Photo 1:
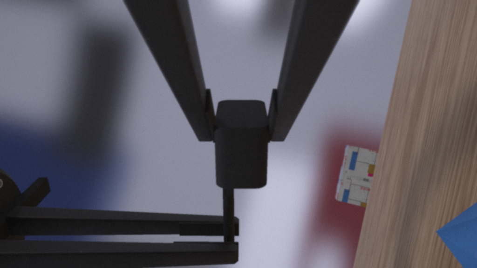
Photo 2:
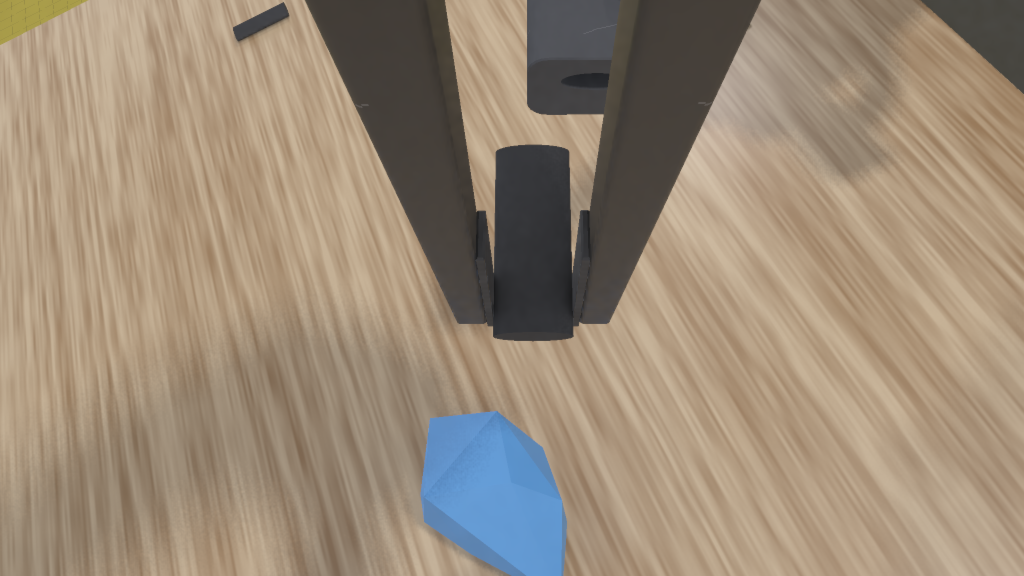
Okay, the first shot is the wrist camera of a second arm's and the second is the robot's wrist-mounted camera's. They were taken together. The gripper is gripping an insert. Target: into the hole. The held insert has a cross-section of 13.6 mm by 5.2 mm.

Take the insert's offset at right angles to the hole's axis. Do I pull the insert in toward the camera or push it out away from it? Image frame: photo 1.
Pull it in toward the camera, 12.7 mm.

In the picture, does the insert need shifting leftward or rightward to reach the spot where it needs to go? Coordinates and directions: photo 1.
It needs shifting rightward.

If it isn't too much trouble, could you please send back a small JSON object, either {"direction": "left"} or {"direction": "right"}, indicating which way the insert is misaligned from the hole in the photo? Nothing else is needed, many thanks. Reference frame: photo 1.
{"direction": "left"}
